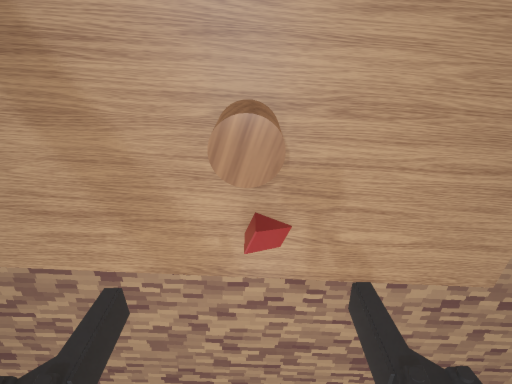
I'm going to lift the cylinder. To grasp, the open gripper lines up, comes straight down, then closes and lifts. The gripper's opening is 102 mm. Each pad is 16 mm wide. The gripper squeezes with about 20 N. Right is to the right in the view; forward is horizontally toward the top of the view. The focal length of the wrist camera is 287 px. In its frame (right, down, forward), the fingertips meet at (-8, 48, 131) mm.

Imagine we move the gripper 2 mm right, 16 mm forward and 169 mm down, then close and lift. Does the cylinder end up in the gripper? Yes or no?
Yes

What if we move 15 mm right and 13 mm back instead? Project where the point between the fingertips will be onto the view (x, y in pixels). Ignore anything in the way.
(270, 318)

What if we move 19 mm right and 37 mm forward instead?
(283, 229)

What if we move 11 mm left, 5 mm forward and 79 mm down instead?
(227, 204)

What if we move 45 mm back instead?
(240, 360)

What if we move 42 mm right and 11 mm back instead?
(326, 314)

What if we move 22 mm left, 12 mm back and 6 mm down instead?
(195, 306)

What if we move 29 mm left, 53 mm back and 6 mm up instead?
(184, 381)

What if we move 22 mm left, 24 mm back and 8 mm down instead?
(198, 320)
